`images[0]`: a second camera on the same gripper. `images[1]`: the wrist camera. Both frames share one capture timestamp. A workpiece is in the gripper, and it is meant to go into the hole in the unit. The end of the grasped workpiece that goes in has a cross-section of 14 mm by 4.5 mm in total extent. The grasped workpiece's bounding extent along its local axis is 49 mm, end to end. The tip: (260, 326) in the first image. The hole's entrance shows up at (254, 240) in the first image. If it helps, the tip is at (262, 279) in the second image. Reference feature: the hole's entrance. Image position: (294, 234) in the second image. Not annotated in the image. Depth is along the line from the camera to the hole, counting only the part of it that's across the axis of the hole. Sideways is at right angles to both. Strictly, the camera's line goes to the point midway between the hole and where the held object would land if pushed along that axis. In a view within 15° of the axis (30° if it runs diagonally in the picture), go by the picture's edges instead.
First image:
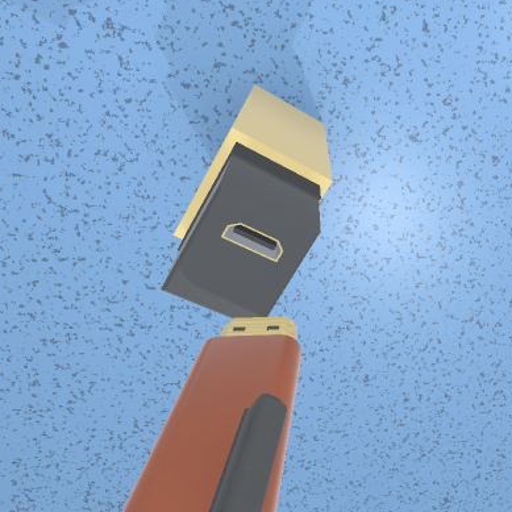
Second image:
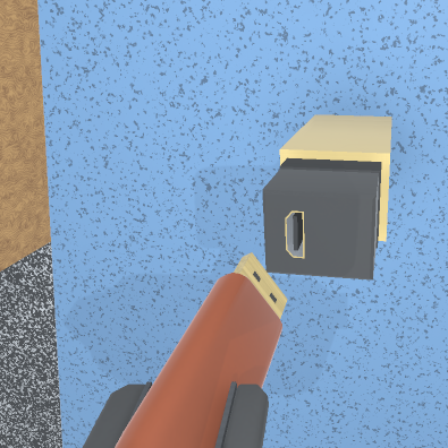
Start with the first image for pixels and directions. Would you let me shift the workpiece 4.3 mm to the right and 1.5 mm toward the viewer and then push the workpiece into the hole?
No. That move goes the wrong way. Swing the workpiece's tail end 5.7 deg to the right and 2.7 deg away from the viewer, pivoting on its tip. Roll it 31.6 deg clockwise, as seen from its tail end. Shift the workpiece 4.3 mm to the left and 1.5 mm toward the viewer. Then slide it straight in.
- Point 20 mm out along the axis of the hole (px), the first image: (246, 281)
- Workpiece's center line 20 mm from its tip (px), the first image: (239, 393)
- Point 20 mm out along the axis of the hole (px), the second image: (278, 267)
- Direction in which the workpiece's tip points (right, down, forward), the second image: [0.14, -0.41, 0.90]
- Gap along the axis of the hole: 34.1 mm
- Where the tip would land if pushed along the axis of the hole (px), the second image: (294, 220)
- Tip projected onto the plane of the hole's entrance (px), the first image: (271, 248)
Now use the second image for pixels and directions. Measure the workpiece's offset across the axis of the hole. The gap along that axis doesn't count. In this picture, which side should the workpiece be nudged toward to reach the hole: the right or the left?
It should be nudged toward the right.
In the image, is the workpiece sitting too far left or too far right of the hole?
Left
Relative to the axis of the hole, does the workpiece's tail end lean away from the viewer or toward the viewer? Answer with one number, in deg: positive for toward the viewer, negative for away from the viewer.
-5.9
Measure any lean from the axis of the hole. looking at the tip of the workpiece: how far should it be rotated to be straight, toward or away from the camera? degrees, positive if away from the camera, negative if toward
+5.9°
